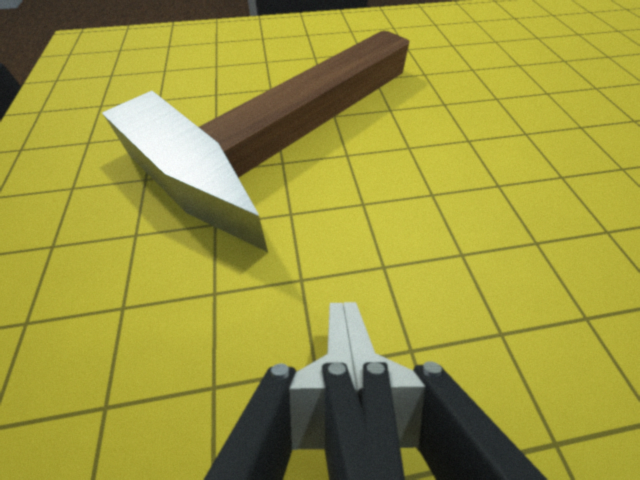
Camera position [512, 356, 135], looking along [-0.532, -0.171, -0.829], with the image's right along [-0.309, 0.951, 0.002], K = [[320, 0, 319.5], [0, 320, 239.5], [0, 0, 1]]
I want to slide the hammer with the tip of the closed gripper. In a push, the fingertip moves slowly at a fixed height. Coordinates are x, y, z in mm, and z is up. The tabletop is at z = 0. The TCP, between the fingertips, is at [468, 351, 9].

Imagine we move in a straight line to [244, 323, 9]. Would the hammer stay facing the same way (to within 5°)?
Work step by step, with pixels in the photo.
The push goes from [342, 325] to [385, 51].
In the photo, it goes mostly up.
The center of mass is at [196, 154]. Projected to the push's height, it's at [199, 162].
The push's line passes right of the center of mass.
Pushing up, right of the center of mass, turns it counterclockwise.
Answer: No.

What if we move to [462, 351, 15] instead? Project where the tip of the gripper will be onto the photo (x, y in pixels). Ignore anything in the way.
[347, 306]

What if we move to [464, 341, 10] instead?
[322, 307]
